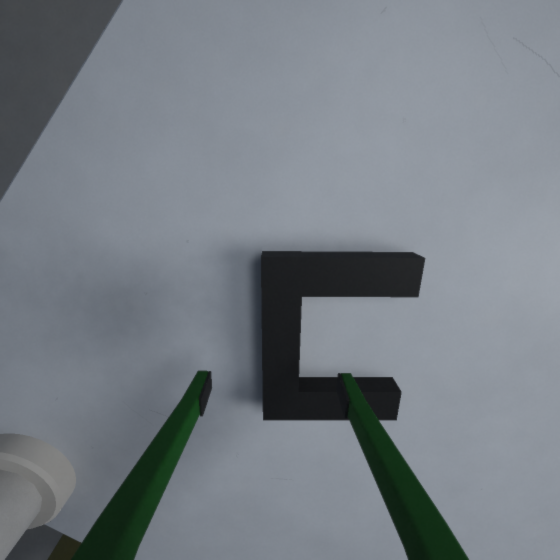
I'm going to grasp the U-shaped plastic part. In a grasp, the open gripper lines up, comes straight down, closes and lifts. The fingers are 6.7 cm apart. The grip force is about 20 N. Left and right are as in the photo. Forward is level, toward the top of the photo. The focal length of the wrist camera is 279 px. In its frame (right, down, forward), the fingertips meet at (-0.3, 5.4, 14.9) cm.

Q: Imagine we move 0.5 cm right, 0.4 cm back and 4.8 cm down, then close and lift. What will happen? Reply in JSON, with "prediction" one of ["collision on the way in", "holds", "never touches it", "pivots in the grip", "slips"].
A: {"prediction": "holds"}

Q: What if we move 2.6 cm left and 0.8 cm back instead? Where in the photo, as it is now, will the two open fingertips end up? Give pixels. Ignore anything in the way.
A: (164, 392) and (287, 394)
